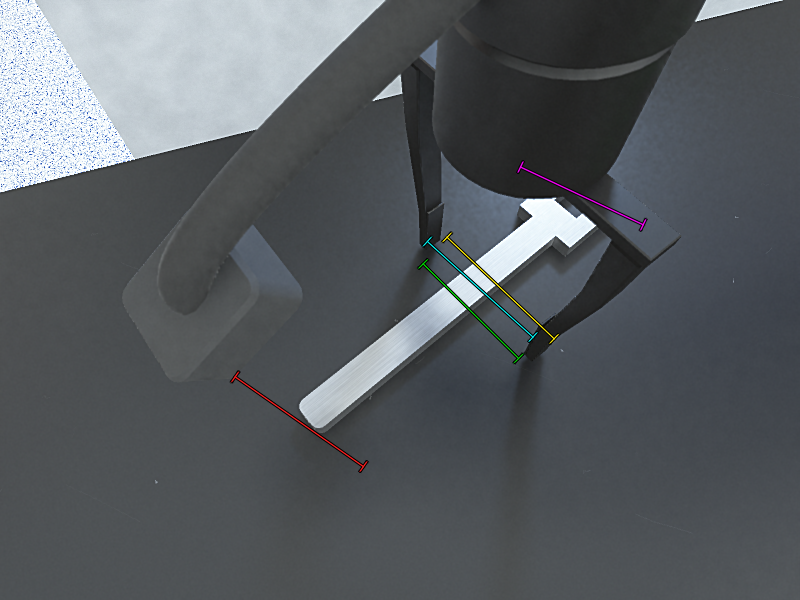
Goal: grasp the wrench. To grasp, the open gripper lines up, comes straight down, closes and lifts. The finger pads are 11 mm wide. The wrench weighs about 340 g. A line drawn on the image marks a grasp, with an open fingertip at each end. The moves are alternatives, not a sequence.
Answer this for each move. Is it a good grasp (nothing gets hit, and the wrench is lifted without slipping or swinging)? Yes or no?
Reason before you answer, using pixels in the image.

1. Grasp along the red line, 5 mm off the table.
Open fingertips: [235, 376] and [363, 466]
Way in: clear.
The fingers overlap it by 5 mm from their tips.
They only catch its edge, so the first finger pushes it aside.
Answer: No

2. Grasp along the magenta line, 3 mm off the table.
Open fingertips: [520, 167] and [643, 224]
Way in: clear.
The fingers overlap it by 8 mm from their tips.
Width at the pads: 39 mm
Once gripped, the pads press on it about 10° from head-on.
Weight: about 340 g
Center of mass: [474, 285], 92 mm horizontally from the middle of where it's gripped
That's more twist than the pads can resist.
Answer: No

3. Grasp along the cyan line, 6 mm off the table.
Open fingertips: [427, 241] and [532, 337]
Way in: clear.
The fingers overlap it by 5 mm from their tips.
Width at the pads: 17 mm
Once gripped, the pads press on it head-on.
Weight: about 340 g
Center of mass: [474, 285], 1 mm horizontally from the middle of where it's gripped
The pads can hold that.
Answer: Yes
